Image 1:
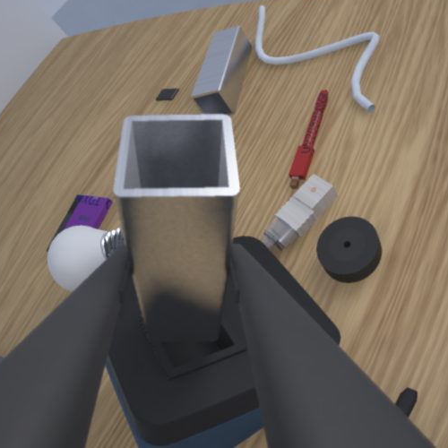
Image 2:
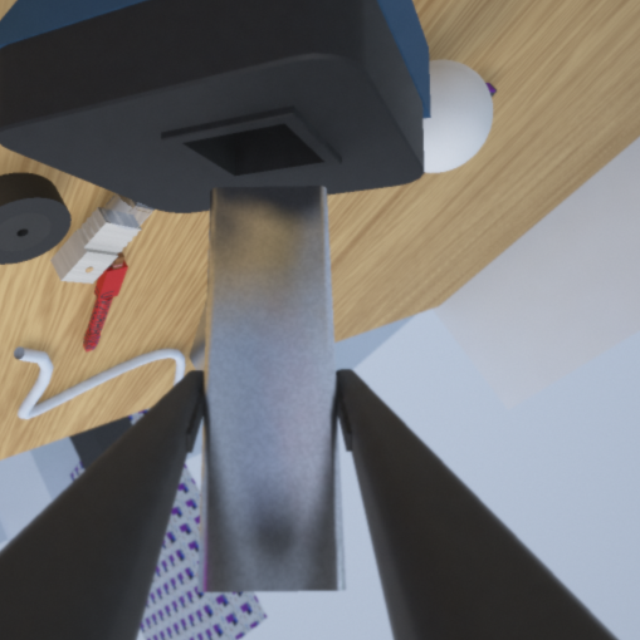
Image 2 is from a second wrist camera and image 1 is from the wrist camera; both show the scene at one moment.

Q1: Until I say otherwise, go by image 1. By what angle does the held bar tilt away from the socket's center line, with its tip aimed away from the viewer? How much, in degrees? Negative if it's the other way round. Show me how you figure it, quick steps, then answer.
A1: Tip at (182,309)
50 mm back along its center line: (180,245)
If it were straight, that would be at (181,217)
The difference has a component of 23.8 px toward the viewer
At about 1.84 px/mm, that's 23.8 / 1.84 = 12.9 mm
Its rear end leans asin(12.9 / 50) = 15° that way, so its tip points away from the viewer
Final answer: 15

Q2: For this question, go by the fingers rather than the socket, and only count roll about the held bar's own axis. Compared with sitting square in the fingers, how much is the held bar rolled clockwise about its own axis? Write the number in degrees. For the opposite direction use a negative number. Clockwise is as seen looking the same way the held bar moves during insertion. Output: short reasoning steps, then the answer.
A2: Across its tip, its midline runs from (148,309) to (217,308)
Square in the fingers, that would run from (148,309) to (217,308)
So it's rolled about 0°
Final answer: 0

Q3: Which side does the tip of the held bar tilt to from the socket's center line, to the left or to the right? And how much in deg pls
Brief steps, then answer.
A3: Tip at (182,309)
50 mm back along its center line: (180,245)
If it were straight, that would be at (181,217)
The difference has a component of 1.1 px to the left
At about 2.91 px/mm, that's 1.1 / 2.91 = 0.4 mm
Its rear end leans asin(0.4 / 50) = 0° that way
Final answer: 0°

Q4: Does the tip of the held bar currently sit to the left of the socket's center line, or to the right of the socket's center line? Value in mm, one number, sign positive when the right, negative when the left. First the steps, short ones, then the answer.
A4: Tip at (182,309), socket at (191,332)
Gap along the axis ≈ 18.8 mm
Pushed straight in, it lands at (183,335)
Its miss has a component of 7.7 px to the left
Scale that way ≈ 2.16 px/mm
Offset = 7.7 / 2.16 = 3.6 mm
Final answer: -3.6

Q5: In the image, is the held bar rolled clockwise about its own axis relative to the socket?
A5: Yes

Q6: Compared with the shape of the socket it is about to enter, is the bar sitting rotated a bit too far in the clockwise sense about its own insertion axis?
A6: Yes
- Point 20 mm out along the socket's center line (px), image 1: (191,304)
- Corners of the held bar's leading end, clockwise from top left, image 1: (149,279), (216,278), (219,341), (146,341)
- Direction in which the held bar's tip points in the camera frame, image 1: [0.02, 0.64, 0.77]
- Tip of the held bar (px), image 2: (269,216)
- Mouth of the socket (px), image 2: (256,153)
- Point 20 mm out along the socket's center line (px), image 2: (256,222)
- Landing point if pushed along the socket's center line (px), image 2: (269,150)
